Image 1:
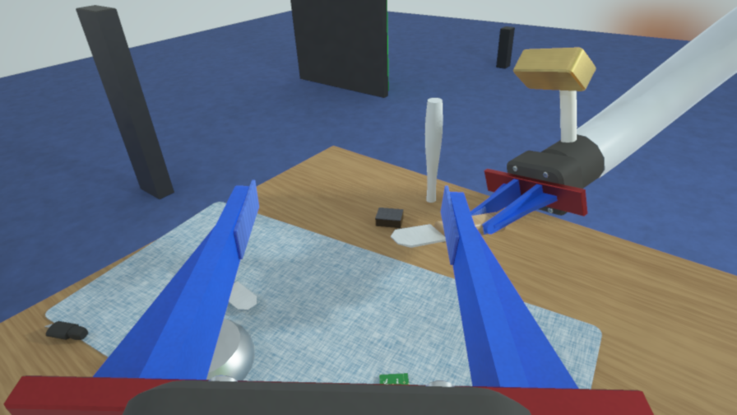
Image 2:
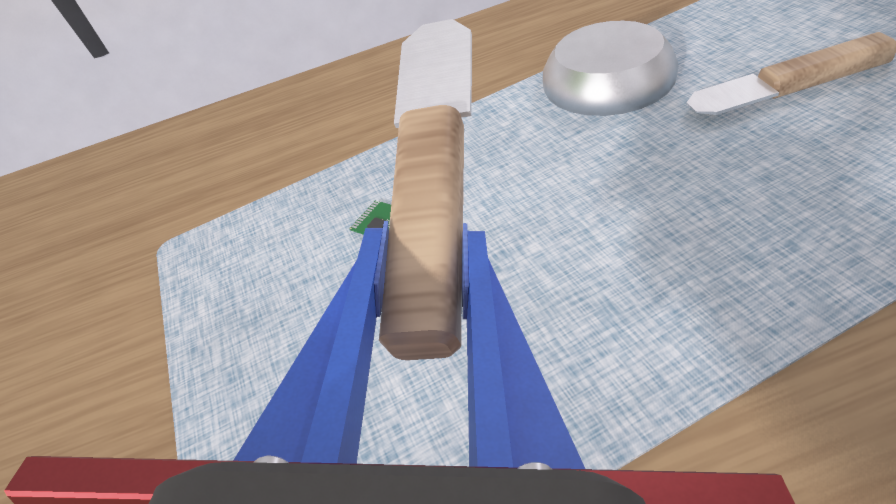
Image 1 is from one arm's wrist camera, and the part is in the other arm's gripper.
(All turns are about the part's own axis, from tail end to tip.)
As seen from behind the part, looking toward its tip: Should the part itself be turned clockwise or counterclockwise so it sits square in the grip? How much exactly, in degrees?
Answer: Clockwise, 15°
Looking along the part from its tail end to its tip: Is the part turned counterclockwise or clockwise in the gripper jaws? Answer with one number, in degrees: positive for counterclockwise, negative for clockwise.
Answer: 15
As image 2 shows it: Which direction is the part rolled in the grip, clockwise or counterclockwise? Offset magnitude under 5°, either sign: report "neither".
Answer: Counterclockwise
